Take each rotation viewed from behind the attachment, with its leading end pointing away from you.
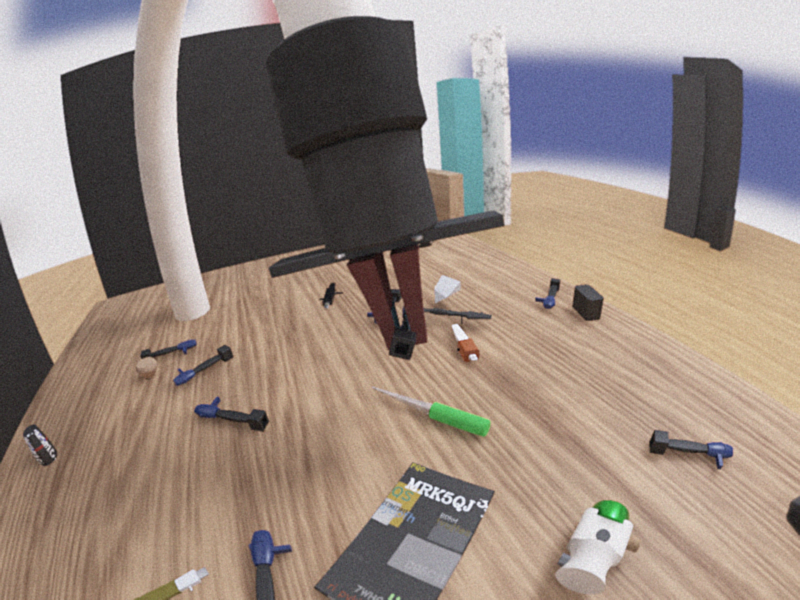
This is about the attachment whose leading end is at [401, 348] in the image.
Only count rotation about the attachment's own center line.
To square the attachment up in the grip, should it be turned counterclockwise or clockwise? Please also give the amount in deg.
clockwise, 27°
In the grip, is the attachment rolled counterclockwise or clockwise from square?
counterclockwise
